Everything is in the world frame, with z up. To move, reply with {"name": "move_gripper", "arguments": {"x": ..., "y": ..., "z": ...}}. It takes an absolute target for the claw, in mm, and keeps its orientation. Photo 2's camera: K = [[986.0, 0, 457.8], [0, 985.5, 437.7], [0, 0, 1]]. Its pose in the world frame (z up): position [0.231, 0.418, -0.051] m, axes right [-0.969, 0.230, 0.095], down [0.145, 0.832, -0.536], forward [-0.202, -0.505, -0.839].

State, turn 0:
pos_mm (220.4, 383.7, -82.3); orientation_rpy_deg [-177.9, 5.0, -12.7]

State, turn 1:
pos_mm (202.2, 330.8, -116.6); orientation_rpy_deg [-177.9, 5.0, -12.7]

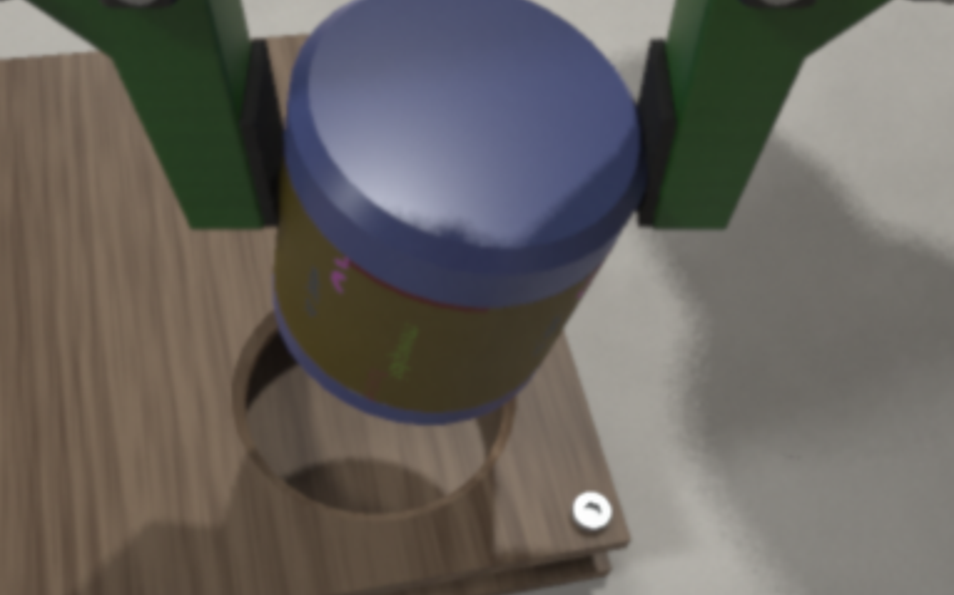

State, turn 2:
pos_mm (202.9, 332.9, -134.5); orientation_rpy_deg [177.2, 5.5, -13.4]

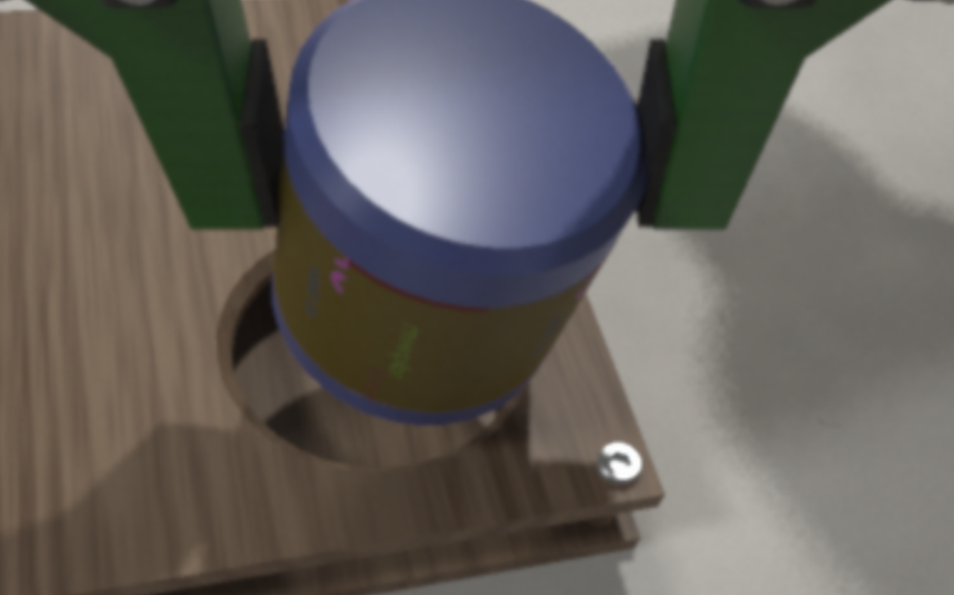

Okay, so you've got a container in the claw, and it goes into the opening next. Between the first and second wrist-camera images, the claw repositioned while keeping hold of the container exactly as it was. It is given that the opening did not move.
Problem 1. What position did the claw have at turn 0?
(220.4, 383.7, -82.3)
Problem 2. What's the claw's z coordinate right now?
-134.5
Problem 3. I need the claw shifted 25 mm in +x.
{"name": "move_gripper", "arguments": {"x": 227.9, "y": 332.9, "z": -134.5}}
